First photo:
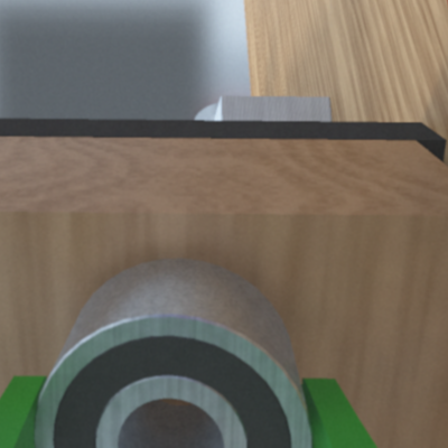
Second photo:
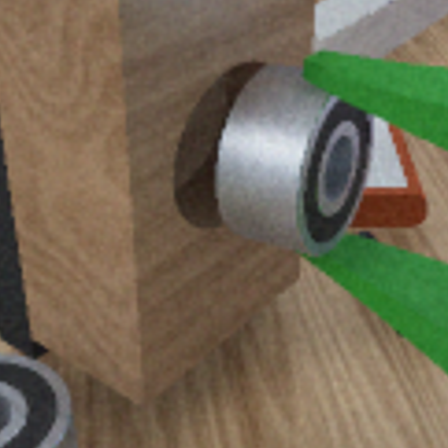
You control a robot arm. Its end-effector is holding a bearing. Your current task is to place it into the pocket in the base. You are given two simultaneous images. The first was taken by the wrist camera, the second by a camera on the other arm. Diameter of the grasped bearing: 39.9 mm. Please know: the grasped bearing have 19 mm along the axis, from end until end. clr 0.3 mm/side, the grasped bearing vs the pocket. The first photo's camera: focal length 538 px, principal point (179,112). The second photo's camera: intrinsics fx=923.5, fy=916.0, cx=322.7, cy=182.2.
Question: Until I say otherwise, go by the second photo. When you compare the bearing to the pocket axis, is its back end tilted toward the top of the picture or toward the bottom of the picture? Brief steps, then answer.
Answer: Leading end at (262,150)
10 mm back along its center line: (302,160)
If it were straight, that would be at (298,165)
The difference has a component of 6.6 px toward the top of the picture
At about 4.5 px/mm, that's 6.6 / 4.5 = 1.5 mm
Its back end leans asin(1.5 / 10) = 9° that way, so its leading end points toward the bottom of the picture
Answer: up
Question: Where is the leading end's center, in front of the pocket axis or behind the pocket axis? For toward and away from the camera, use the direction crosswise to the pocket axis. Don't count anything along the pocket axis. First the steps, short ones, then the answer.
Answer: The second photo: leading end at (262,150), pocket at (233,146)
The first photo: leading end at (179,366), pocket at (178,356)
Let g be the gap along the axis, d the offset away from the second photo's camera, and s the offset downward in the second photo
s ≈ -1.7 mm
In the second photo it looks 6.3 mm out along the axis: 0.84 g + 0.54 d = 6.3
In the first photo it looks 1.5 mm out along the axis: 0.66 g - 0.6 d + 0.46 s = 1.5
Solving: g = 5.8 mm, d = 2.6 mm
Answer: behind
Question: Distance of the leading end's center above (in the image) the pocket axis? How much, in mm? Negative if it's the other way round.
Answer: +1.7
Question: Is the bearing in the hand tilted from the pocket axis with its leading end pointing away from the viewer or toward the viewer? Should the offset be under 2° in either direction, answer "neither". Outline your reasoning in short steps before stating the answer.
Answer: If it were straight, the bearing would be seen about 59° from end-on
It's seen about 64° from end-on
Its back end leans 64 - 59 = 5° away from the viewer, so its leading end points toward the viewer
Answer: toward
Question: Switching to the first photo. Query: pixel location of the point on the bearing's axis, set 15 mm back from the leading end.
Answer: (173,427)
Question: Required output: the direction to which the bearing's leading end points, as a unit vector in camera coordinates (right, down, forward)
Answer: [0.07, -0.14, 0.99]
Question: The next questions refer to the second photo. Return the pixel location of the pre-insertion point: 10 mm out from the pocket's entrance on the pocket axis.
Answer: (269,161)
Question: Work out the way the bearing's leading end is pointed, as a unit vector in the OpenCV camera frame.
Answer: [-0.90, -0.22, 0.37]
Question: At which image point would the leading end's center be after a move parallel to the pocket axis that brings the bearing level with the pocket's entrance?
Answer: (242,142)
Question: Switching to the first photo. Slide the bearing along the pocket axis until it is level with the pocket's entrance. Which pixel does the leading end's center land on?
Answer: (179,342)
